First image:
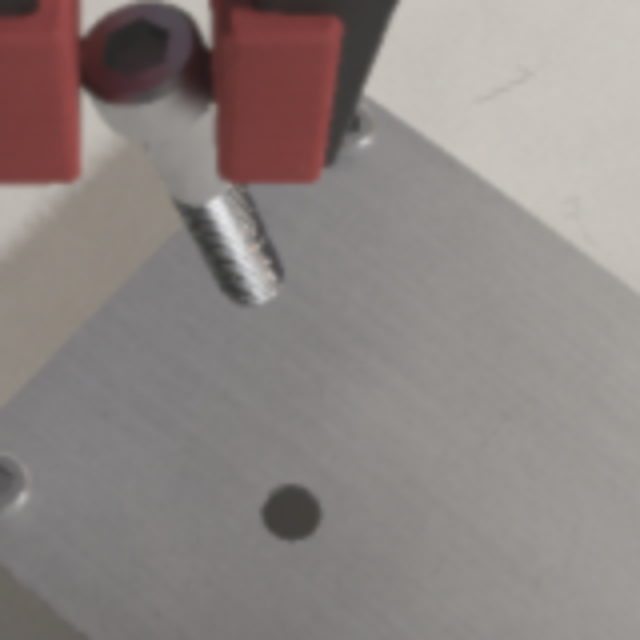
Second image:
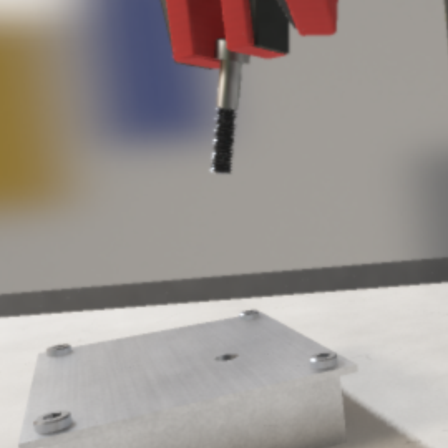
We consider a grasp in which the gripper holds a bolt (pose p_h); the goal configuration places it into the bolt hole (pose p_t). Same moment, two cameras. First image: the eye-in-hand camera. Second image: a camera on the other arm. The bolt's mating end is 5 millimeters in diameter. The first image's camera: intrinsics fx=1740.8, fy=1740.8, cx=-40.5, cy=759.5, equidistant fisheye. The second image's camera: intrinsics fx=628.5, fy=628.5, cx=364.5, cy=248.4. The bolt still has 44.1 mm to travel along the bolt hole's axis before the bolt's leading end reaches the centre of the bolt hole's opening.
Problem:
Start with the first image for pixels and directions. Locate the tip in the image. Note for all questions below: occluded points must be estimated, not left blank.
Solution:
[251, 277]
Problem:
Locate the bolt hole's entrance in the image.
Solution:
[291, 512]
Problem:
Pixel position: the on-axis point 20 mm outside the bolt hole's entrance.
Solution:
[308, 428]
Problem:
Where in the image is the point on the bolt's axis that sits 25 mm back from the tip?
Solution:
[155, 86]
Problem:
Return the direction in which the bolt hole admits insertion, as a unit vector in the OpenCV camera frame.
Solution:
[0.11, 0.22, 0.97]
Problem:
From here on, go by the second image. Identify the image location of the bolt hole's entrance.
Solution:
[226, 357]
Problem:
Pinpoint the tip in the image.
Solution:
[220, 172]
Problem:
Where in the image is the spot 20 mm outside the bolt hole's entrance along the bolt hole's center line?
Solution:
[216, 276]
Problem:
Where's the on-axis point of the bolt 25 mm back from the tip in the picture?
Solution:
[231, 60]
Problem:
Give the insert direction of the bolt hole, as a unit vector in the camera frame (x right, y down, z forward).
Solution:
[0.10, 0.99, 0.11]
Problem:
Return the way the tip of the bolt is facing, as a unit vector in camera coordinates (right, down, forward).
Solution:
[-0.15, 0.96, 0.23]
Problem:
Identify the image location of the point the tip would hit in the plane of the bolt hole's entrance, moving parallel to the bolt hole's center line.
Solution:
[244, 359]
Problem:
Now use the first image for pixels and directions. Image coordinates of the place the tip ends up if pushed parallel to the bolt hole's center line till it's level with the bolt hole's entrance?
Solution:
[228, 499]
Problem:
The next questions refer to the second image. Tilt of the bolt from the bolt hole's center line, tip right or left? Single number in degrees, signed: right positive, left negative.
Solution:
-12
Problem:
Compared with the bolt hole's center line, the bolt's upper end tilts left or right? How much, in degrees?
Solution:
right, 12 deg
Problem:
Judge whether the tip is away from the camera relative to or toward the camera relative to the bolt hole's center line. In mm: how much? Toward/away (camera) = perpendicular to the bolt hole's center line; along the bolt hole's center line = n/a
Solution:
toward, 5 mm
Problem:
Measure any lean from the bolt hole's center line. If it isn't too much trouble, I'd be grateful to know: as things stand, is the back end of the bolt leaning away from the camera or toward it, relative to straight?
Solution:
Toward
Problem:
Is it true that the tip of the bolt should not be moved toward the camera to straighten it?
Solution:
No
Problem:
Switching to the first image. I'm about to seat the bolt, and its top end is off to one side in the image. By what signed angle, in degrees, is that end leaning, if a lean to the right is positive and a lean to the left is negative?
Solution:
-15°
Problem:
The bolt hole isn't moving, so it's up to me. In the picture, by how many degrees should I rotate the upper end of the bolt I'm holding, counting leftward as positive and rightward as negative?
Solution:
-15°
